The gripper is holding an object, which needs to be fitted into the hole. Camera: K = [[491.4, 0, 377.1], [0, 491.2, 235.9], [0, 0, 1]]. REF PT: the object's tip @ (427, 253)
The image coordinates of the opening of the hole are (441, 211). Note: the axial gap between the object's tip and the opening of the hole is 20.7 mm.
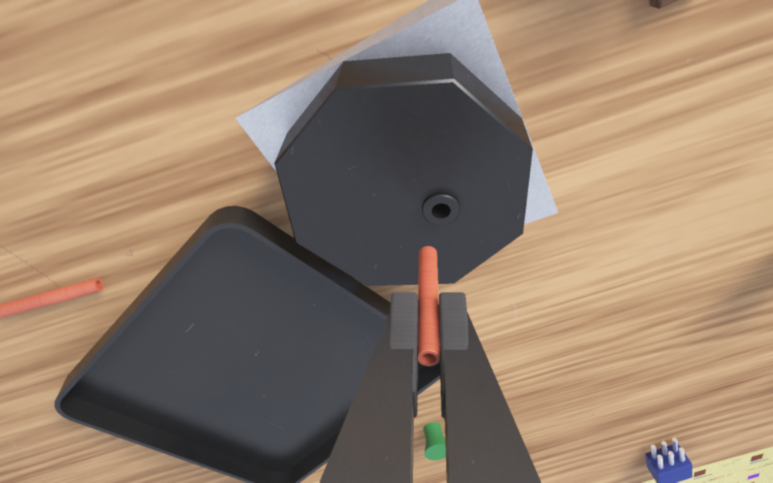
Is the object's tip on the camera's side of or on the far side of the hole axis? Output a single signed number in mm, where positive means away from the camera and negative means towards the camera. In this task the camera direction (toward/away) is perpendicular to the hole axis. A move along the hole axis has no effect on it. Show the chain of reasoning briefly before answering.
Tip at (427, 253), hole at (441, 211)
Gap along the axis ≈ 20.7 mm
Pushed straight in, it lands at (427, 216)
Its miss has a component of 4.9 px away from the camera
Scale that way ≈ 2.14 px/mm
Offset = 4.9 / 2.14 = 2.3 mm
=> 2.3
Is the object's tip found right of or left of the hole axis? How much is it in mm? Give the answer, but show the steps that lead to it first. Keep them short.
Tip at (427, 253), hole at (441, 211)
Gap along the axis ≈ 20.7 mm
Pushed straight in, it lands at (427, 216)
Its miss has a component of 14.4 px left
Scale that way ≈ 2.71 px/mm
Offset = 14.4 / 2.71 = 5.3 mm
=> left, 5.3 mm
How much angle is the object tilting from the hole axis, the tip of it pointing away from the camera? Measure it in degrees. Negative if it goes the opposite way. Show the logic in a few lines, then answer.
If it were straight, the object would be seen about 42° from end-on
It's seen about 36° from end-on
Its rear end leans 42 - 36 = 6° towards the camera, so its tip points away from the camera
=> 6
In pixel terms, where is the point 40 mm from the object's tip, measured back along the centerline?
(428, 339)
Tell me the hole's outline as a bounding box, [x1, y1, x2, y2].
[431, 203, 450, 218]
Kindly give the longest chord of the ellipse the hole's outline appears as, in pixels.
19 px
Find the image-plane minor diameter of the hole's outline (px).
15 px
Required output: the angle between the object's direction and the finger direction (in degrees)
6°
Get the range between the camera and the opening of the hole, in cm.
18.3 cm
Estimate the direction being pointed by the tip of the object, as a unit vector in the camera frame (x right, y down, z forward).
[0.08, -0.56, 0.83]
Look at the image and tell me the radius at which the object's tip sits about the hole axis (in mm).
5.8 mm
